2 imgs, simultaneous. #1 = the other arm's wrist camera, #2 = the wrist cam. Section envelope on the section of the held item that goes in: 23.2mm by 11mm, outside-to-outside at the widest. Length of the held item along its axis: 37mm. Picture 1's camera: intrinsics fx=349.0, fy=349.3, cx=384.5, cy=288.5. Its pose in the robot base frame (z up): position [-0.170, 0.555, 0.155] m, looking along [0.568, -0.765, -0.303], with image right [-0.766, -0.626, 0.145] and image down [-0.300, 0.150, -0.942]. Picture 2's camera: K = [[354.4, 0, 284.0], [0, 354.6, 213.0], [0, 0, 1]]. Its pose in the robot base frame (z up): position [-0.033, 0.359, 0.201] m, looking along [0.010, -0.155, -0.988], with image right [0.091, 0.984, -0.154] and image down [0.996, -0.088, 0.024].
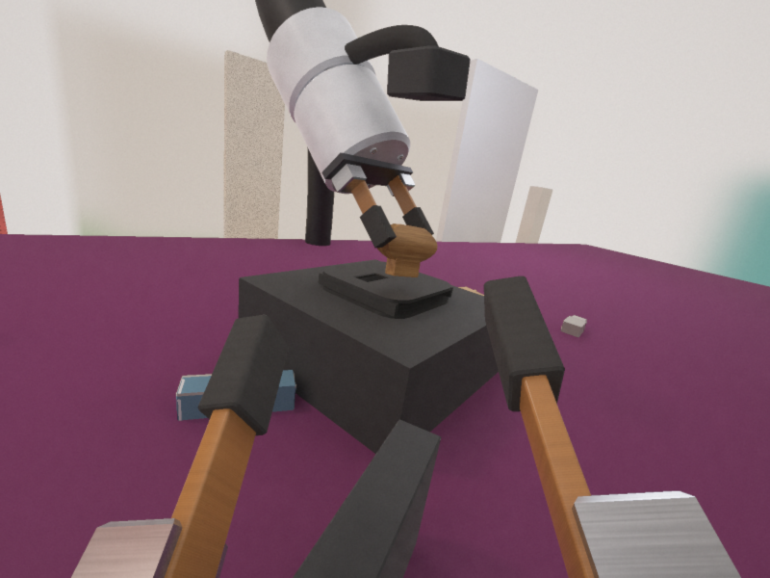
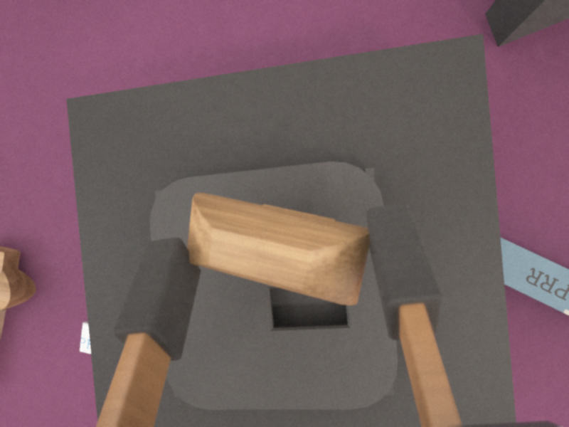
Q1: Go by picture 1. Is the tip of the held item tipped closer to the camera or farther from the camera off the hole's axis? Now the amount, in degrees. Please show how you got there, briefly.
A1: If it were straight, the held item would be seen about 75° from end-on
It's seen about 85° from end-on
Its tail end leans 85 - 75 = 10° farther from the camera, so its tip points closer to the camera
Answer: Closer, 10 degrees

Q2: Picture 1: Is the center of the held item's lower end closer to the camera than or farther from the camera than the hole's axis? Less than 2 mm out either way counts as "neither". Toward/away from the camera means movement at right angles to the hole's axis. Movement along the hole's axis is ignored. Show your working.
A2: Picture 1: tip at [401, 275], hole at [371, 277]
Picture 2: tip at [296, 227], hole at [307, 307]
Let g be the gap along the axis, d the offset away from picture 1's camera, and s the offset to the right in picture 1
s ≈ 22.9 mm
In picture 1 it looks 4.2 mm out along the axis: 0.96 g + 0.28 d - 0.01 s = 4.2
In picture 2 it looks -22.4 mm out along the axis: 0.29 g + 0.82 d - 0.49 s = -22.4
Solving: g = 9.6 mm, d = -17.0 mm
Answer: Closer

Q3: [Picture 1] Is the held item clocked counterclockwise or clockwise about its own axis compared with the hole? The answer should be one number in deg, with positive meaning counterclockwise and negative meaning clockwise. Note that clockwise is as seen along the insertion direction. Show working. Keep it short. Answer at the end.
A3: Across its tip, its midline runs from [389, 274] to [412, 276]
Matched to the hole, that would run from [392, 275] to [409, 275]
So it's rolled about 16° clockwise
Answer: -16

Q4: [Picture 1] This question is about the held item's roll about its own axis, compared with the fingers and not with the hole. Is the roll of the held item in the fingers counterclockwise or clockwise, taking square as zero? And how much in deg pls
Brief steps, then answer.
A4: Across its tip, its midline runs from [389, 274] to [412, 276]
Square in the fingers, that would run from [393, 275] to [409, 275]
So it's rolled about 20° clockwise
Answer: Clockwise, 20 degrees

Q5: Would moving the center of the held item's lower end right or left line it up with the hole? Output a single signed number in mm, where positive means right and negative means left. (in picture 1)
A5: -22.9

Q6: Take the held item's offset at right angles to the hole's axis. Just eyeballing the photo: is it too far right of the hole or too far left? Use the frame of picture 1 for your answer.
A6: It's too far right.
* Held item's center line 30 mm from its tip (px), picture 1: [407, 235]
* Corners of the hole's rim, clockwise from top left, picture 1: [353, 276], [375, 272], [388, 277], [367, 281]
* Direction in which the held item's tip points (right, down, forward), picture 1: [-0.14, 0.98, 0.13]
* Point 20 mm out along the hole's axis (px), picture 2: [301, 326]
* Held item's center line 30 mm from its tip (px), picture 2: [266, 250]
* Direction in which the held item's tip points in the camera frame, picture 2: [0.28, -0.15, 0.95]
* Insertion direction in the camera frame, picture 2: [0.15, -0.02, 0.99]
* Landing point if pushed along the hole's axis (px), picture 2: [300, 225]
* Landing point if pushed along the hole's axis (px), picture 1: [399, 287]

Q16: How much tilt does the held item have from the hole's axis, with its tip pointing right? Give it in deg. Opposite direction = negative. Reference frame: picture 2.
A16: 7
